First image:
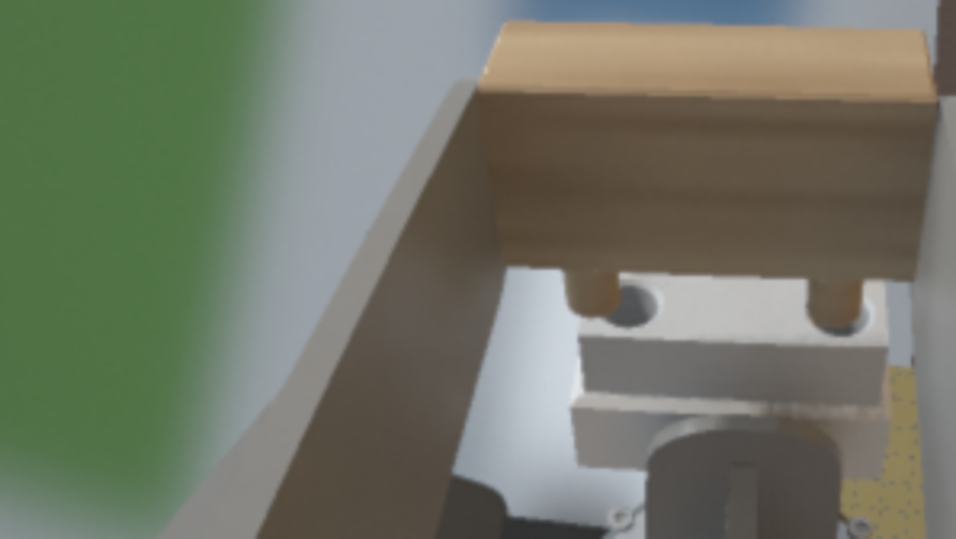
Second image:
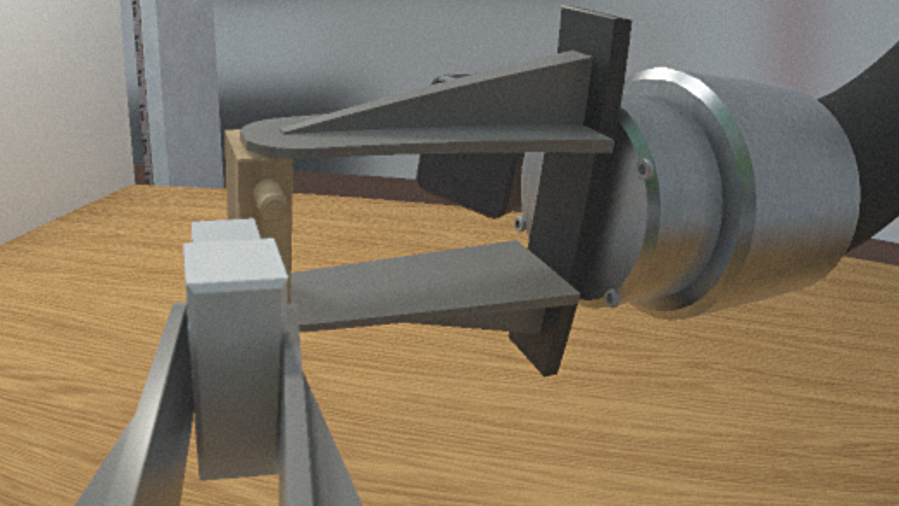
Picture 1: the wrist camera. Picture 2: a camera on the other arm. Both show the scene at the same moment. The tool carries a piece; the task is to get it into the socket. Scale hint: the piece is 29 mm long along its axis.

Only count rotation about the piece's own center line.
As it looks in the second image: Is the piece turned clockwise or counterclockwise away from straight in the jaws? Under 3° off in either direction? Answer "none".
none
